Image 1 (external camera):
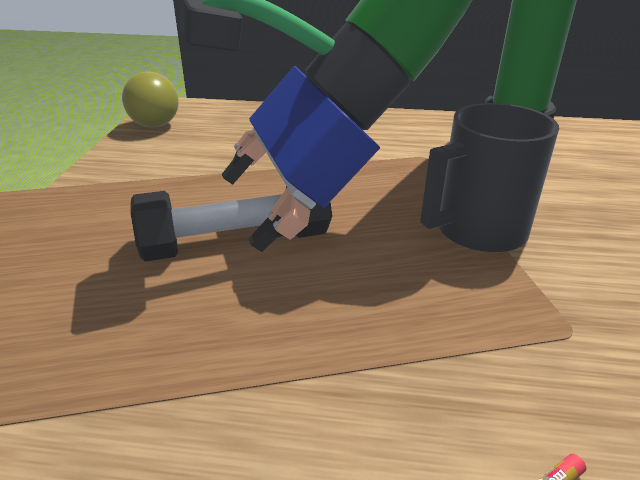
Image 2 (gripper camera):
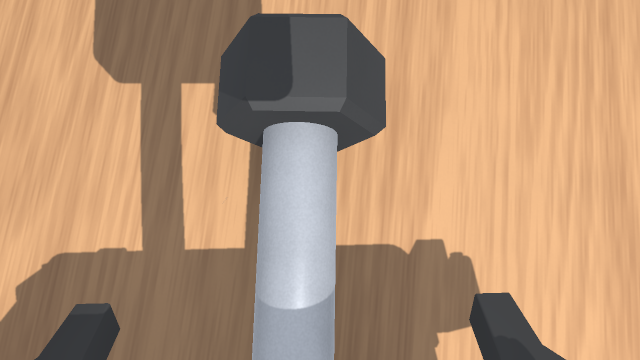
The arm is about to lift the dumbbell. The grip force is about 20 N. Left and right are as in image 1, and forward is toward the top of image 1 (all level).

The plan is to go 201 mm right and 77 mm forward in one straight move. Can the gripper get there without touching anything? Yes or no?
No
